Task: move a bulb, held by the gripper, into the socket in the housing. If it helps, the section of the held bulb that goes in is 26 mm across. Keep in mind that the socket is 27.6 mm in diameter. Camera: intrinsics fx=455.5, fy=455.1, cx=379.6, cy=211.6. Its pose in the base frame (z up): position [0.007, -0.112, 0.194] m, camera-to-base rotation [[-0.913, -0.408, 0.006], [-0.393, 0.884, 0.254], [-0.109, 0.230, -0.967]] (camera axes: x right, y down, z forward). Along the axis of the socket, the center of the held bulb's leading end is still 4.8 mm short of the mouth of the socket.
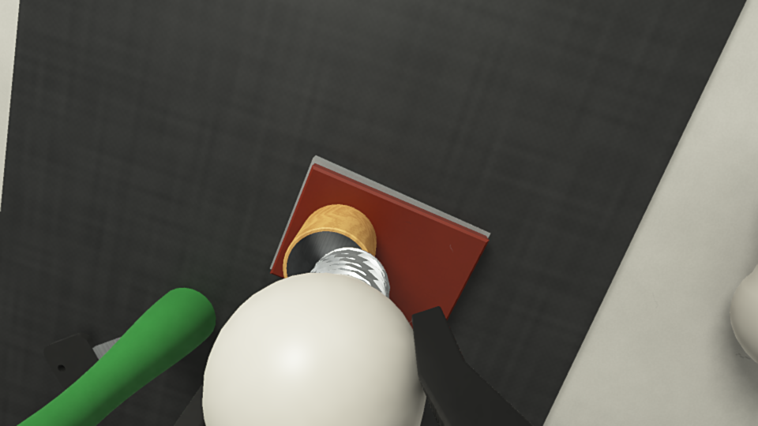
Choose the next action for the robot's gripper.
Swing the bulb's rear end 2° to the right and 2° further from the camera, pivoting on its leading end. Shift the bulb 8.1 mm to the left. Then push it straight in.

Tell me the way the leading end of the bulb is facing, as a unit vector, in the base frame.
[0.04, 0.03, -1.00]

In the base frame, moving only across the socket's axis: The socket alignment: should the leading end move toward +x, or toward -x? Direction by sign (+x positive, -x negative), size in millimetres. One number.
+8.1

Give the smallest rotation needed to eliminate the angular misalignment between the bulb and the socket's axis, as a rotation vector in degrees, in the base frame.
[-2, -3, 0]

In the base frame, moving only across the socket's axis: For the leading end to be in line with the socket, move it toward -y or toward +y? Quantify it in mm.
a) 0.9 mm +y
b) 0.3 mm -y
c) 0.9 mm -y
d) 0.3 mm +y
a
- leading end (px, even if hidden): [350, 283]
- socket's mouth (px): [327, 270]
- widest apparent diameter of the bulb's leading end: 73 px
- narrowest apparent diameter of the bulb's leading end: 68 px
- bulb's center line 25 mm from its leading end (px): [338, 318]
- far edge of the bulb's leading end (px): [340, 315]
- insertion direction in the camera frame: [0.03, -0.26, 0.96]
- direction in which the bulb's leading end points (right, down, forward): [0.06, -0.22, 0.97]
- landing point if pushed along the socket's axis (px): [351, 277]
